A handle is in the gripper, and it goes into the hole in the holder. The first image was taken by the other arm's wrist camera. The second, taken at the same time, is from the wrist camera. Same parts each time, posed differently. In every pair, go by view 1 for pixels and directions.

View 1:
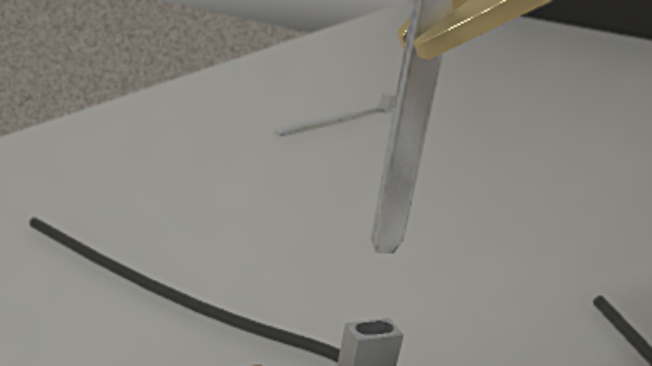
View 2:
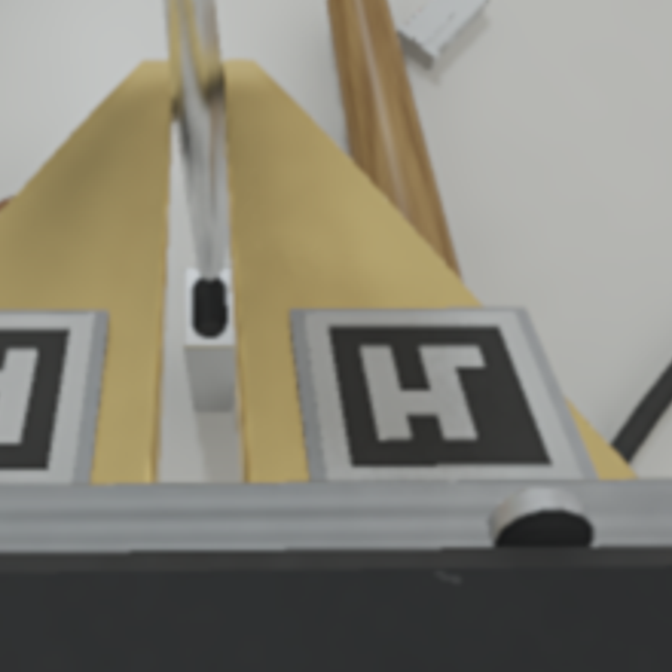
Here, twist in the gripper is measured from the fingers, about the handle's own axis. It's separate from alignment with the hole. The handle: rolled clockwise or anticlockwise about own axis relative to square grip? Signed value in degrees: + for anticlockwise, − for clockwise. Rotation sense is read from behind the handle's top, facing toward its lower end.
-14
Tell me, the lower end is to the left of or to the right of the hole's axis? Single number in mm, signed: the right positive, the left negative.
-1.7
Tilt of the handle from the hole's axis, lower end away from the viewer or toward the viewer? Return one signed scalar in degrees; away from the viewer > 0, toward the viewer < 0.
2
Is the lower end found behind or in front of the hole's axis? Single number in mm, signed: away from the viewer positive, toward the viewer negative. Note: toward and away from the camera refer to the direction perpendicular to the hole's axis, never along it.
0.3
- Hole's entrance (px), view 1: (374, 327)

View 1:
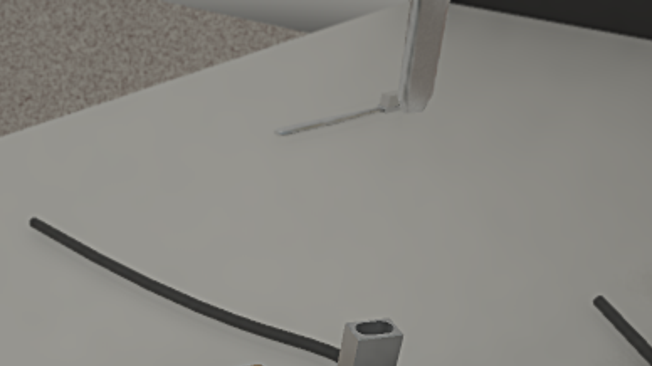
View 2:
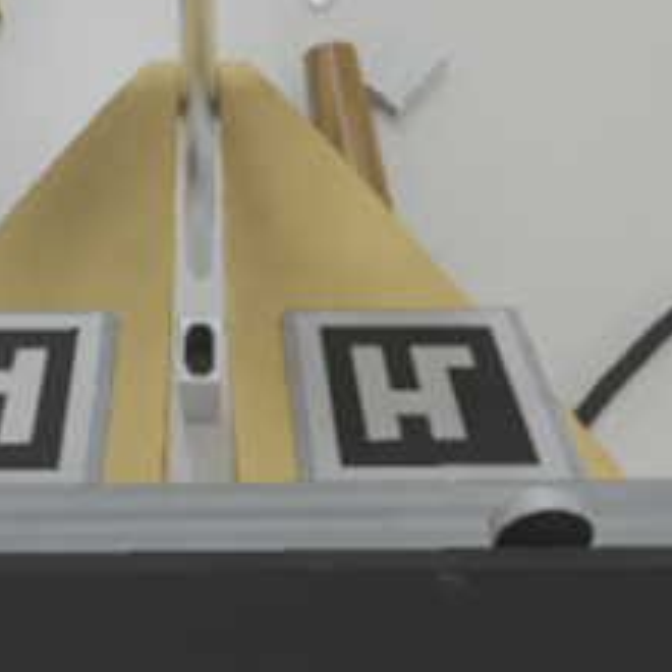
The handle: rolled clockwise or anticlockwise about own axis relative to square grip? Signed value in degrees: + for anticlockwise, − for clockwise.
0
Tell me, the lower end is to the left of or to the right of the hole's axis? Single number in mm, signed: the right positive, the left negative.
-1.9
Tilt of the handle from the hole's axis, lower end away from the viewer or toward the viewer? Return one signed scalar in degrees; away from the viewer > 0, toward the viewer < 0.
2
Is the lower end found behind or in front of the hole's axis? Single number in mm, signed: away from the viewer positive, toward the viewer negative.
-1.0
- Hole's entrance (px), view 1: (374, 327)

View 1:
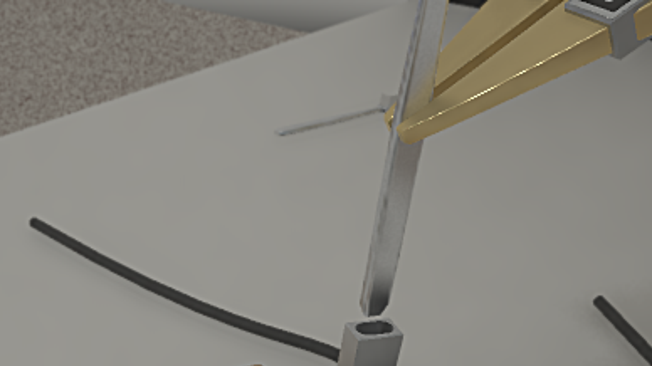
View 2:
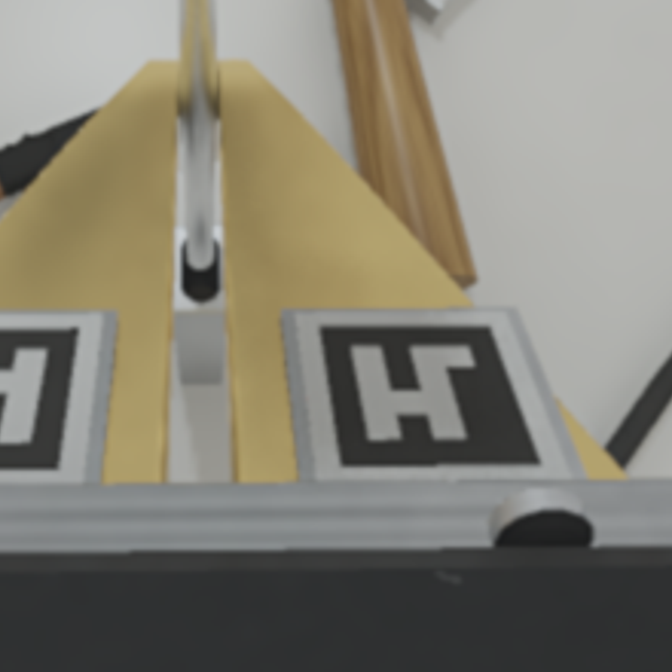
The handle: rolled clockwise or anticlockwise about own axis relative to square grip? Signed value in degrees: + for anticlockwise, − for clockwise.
0
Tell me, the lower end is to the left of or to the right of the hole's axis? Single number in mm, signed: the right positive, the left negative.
-1.5
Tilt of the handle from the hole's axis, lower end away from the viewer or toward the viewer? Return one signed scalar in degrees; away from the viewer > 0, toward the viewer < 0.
1
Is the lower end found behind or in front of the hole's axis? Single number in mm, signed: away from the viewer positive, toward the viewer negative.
-1.0
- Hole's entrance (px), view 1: (374, 327)

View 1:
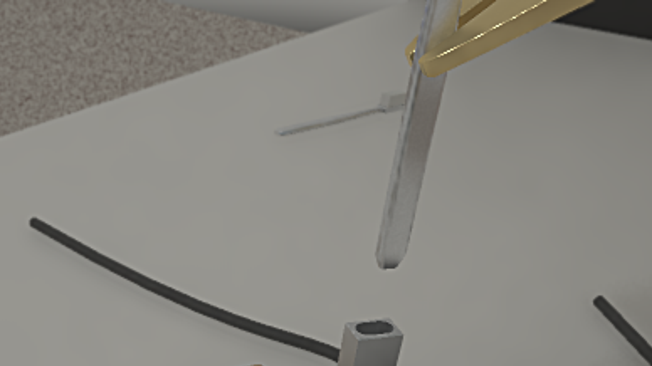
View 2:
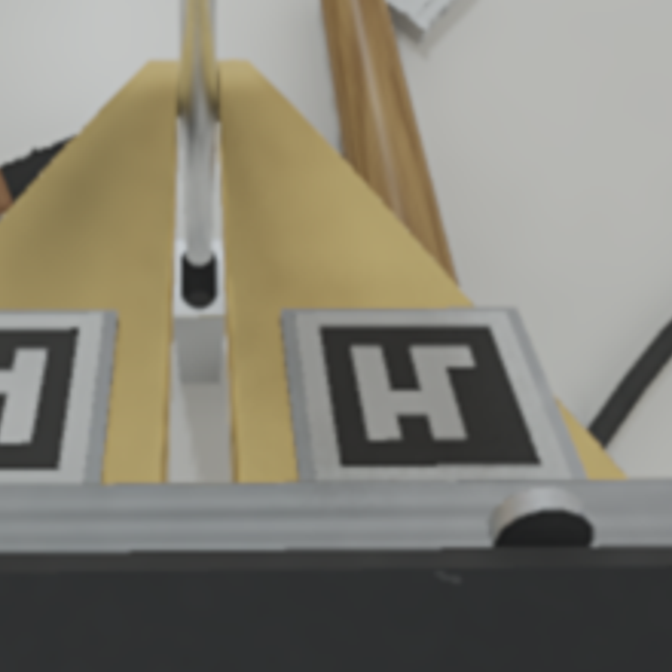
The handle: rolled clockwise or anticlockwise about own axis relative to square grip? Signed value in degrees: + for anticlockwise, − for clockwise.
0
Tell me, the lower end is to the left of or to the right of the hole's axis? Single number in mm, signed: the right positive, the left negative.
0.0
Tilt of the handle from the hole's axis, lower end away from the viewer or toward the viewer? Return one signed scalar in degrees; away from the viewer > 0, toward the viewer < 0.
0
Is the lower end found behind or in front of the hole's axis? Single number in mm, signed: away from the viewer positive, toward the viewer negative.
0.0
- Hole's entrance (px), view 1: (374, 327)

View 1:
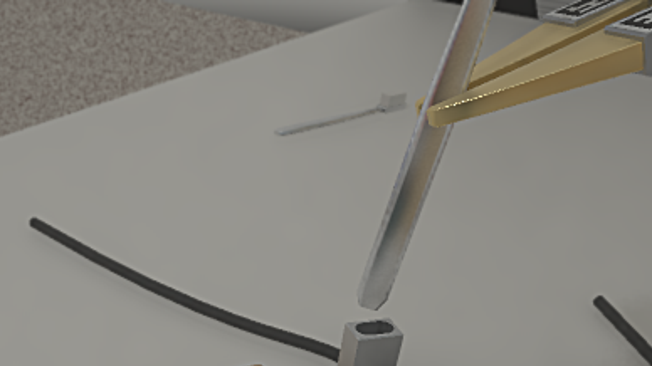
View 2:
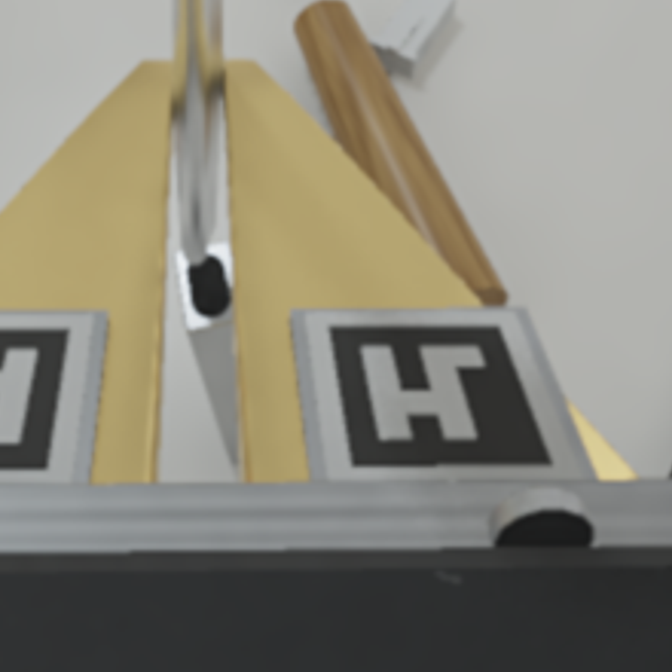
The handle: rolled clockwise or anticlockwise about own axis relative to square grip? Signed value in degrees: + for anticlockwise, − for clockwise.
-16
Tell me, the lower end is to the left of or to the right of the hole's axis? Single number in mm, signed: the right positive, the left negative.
-3.2
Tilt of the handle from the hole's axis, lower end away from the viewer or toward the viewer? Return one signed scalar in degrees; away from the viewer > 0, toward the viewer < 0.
-11
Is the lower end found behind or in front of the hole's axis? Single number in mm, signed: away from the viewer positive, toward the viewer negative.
-1.9
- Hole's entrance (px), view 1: (374, 327)
